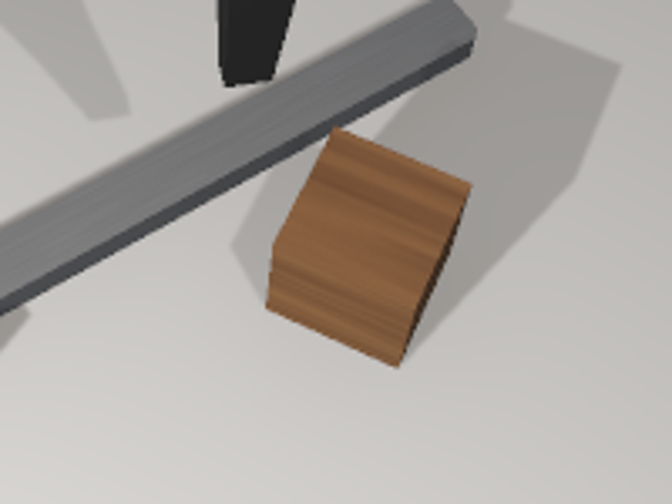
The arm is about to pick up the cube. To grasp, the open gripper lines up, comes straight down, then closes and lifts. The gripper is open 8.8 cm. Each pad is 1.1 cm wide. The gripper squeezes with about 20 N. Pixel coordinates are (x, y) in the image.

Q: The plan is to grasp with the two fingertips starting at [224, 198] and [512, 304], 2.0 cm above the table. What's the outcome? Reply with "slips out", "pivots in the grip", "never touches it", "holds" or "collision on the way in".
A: holds
